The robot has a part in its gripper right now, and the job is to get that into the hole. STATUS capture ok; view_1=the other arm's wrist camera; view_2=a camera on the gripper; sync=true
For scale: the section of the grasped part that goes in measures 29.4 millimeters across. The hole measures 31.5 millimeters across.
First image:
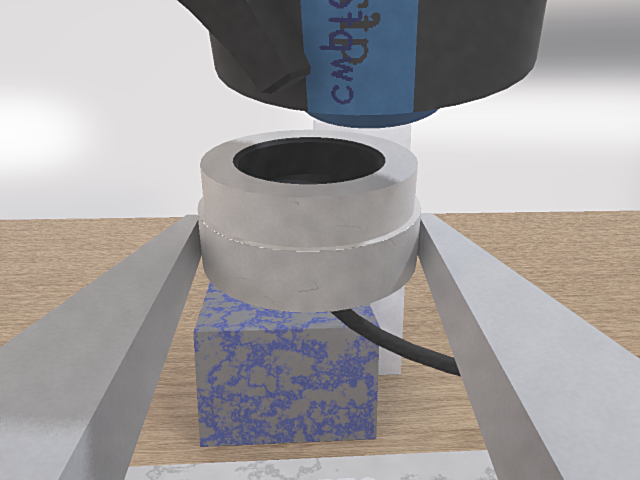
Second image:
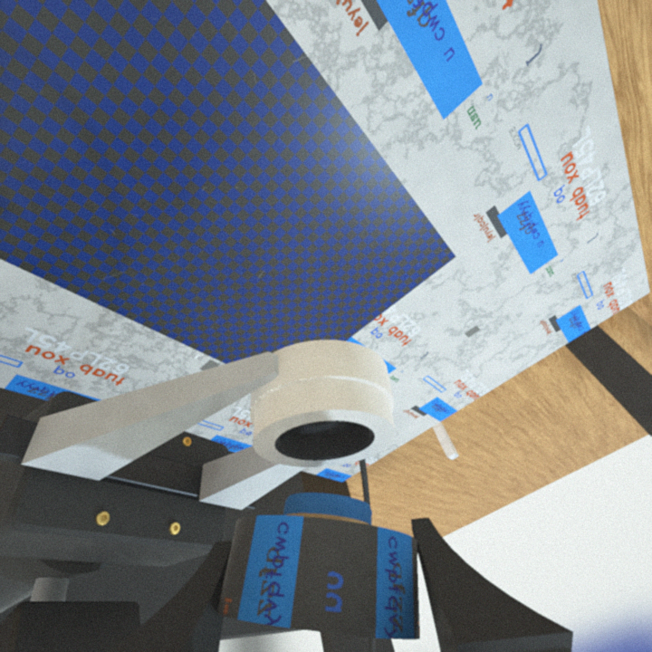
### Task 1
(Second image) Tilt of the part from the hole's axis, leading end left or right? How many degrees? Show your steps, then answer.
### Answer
Leading end at (328, 502)
30 mm back along its center line: (318, 613)
If it were straight, that would be at (337, 613)
The difference has a component of 18.6 px left
At about 3.43 px/mm, that's 18.6 / 3.43 = 5.4 mm
Its rear end leans asin(5.4 / 30) = 10° that way, so its leading end points right
Answer: right, 10°

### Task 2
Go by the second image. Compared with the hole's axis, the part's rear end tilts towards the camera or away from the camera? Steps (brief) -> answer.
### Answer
If it were straight, the part would be seen about 76° from end-on
It's seen about 79° from end-on
Its rear end leans 79 - 76 = 3° away from the camera, so its leading end points towards the camera
Answer: away

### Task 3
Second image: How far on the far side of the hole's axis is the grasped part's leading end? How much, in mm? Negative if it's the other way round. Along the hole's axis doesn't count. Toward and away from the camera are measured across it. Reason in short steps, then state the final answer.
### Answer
The second image: leading end at (328, 502), hole at (325, 442)
The first image: leading end at (371, 97), hole at (309, 157)
Let g be the gap along the axis, d the offset away from the second image's camera, and s the offset to the right in the second image
s ≈ -0.4 mm
In the second image it looks 19.6 mm out along the axis: 0.93 g + 0.37 d = 19.6
In the first image it looks 12.2 mm across the axis (right is positive): 0.82 d + 0.57 s = 12.2
Solving: g = 15.0 mm, d = 15.2 mm
Answer: 15.2
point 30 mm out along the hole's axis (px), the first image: (308, 11)
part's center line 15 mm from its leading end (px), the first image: (371, 17)
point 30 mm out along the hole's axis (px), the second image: (333, 544)
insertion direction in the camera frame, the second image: [-0.08, -0.77, 0.63]
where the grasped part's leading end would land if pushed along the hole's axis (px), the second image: (325, 458)
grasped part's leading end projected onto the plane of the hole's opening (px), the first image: (368, 171)
